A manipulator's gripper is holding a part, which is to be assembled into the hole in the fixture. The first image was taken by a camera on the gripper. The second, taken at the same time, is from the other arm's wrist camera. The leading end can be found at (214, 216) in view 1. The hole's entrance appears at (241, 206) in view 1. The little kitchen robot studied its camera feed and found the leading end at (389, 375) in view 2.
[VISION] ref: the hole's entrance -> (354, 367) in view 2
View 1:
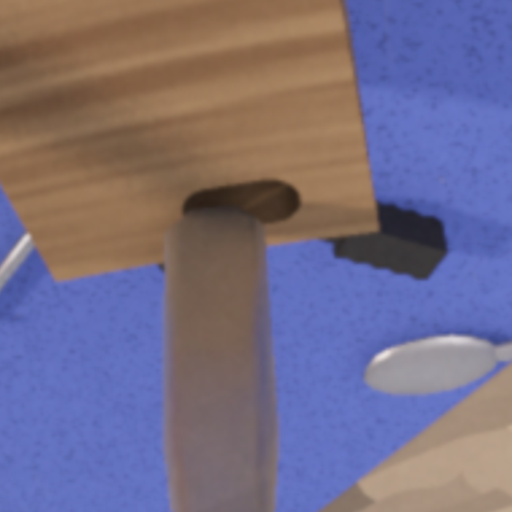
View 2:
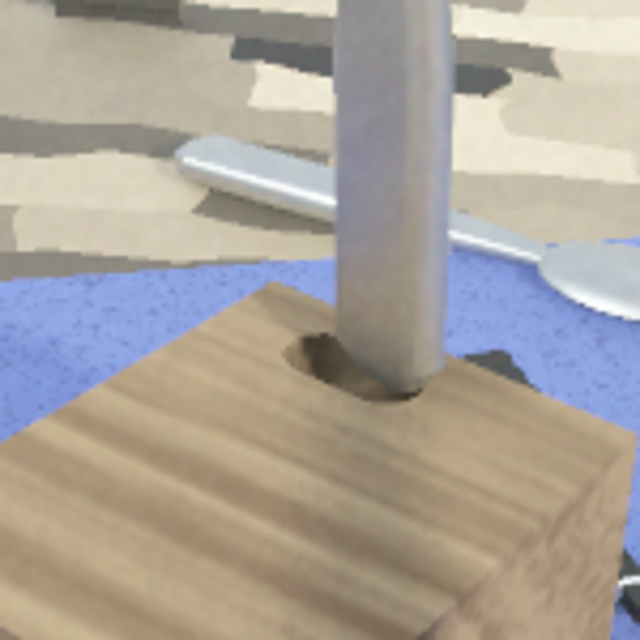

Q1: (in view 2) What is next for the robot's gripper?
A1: Roll the part 8° counterclockwise, as seen from its tail end. Shift the part 4.3 mm left and 1.9 mm away from the camera. Then push it straight in.
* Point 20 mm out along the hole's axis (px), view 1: (241, 302)
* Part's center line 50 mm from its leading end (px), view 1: (222, 492)
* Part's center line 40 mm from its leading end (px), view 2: (393, 70)
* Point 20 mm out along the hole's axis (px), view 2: (358, 225)
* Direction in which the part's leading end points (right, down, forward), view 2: [-0.11, 0.83, 0.55]
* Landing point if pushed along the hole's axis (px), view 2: (389, 377)
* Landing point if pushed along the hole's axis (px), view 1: (214, 214)
